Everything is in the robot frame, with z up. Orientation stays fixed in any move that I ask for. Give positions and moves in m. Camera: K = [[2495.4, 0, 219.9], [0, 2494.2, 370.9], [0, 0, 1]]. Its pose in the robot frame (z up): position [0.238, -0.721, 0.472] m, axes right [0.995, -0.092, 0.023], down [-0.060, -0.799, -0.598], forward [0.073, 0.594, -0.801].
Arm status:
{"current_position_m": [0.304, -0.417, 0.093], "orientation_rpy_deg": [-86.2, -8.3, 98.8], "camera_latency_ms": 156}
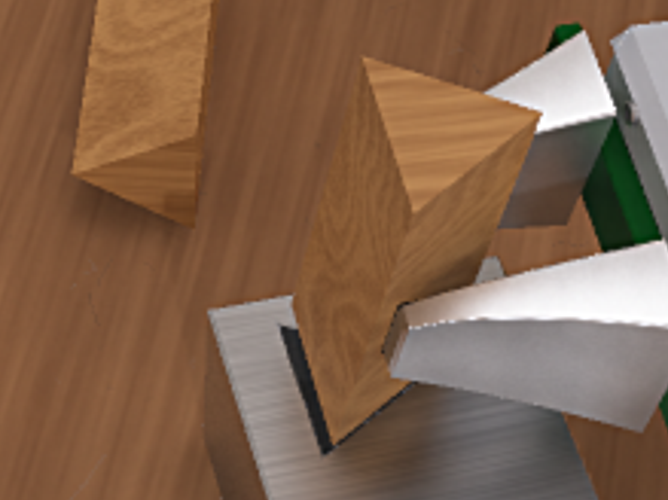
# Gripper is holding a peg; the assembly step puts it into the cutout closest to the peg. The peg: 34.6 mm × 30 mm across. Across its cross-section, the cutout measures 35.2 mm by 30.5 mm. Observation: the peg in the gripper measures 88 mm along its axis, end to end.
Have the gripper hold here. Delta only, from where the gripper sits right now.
[0.000, 0.000, 0.000]
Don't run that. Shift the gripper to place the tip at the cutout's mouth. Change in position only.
[-0.002, 0.000, -0.004]
